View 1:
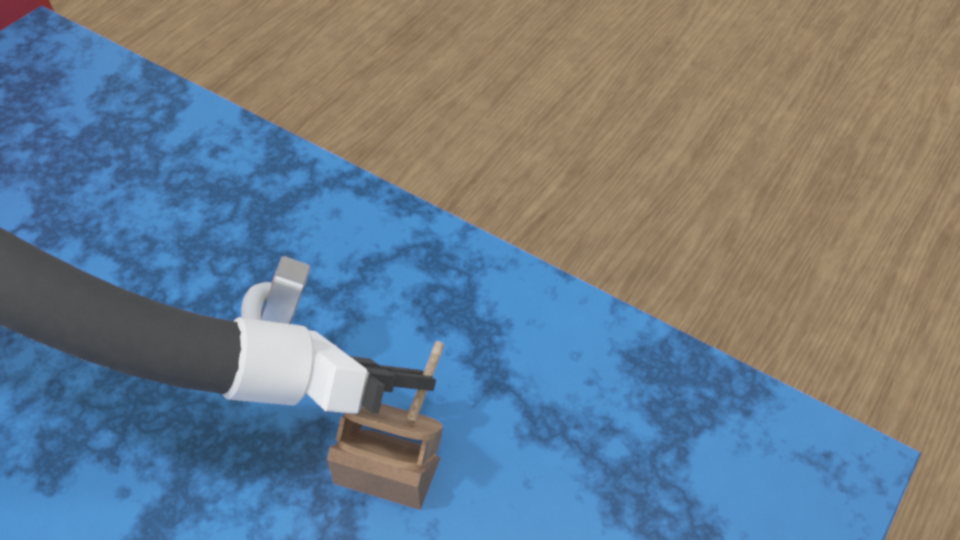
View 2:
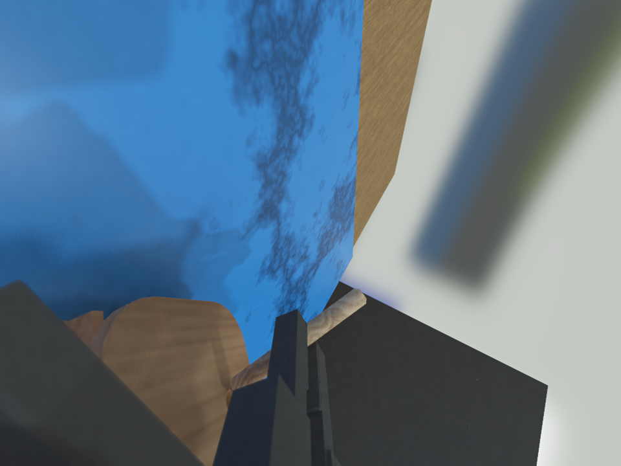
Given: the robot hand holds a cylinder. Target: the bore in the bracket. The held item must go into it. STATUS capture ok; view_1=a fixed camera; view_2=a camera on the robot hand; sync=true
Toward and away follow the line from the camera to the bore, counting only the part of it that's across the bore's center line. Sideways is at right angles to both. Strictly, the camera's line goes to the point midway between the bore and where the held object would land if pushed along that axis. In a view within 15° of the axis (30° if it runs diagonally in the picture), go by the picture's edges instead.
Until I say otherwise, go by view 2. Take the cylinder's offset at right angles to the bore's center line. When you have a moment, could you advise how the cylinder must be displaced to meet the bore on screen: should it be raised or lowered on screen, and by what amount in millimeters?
Lowered, 4 mm

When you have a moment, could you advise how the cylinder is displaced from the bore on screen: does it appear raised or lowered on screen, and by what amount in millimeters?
Raised, 4 mm

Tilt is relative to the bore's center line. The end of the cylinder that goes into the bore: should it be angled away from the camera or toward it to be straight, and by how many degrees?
Away from the camera, 4°

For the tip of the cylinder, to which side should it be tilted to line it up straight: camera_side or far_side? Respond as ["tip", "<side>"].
["tip", "far_side"]

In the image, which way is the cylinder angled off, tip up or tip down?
Tip down
